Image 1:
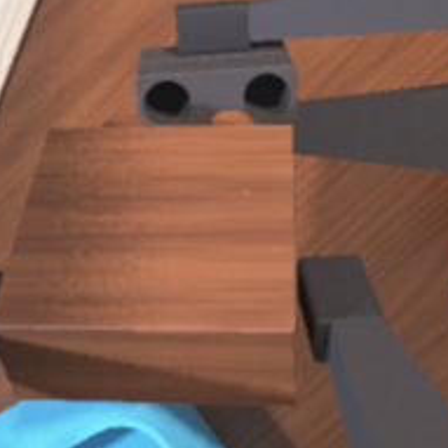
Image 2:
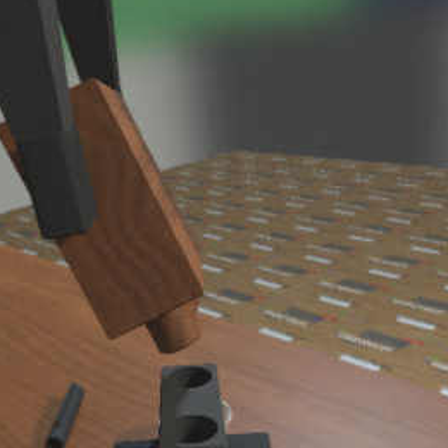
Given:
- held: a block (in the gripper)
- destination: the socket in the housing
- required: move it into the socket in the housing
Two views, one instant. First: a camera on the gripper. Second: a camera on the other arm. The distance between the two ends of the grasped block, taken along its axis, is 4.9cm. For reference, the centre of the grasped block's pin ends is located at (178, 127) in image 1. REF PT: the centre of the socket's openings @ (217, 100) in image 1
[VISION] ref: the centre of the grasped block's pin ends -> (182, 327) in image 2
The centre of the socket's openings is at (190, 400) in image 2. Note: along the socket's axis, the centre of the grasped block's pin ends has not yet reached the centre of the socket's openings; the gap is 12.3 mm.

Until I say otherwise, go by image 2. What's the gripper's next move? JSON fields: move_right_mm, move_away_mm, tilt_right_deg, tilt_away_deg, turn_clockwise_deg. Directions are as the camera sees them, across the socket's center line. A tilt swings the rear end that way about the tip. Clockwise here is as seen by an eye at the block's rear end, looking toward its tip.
{"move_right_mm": 0.9, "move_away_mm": -7.7, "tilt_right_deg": 24, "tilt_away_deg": -8, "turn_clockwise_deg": 1}

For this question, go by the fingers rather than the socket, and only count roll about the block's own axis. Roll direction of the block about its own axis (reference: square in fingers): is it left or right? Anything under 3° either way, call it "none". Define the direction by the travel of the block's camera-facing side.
right
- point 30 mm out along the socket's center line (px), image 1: (223, 153)
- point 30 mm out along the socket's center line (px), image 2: (183, 255)
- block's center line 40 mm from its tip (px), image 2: (89, 149)
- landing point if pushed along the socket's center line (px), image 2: (185, 382)
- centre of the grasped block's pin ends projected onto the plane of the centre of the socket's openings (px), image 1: (179, 107)
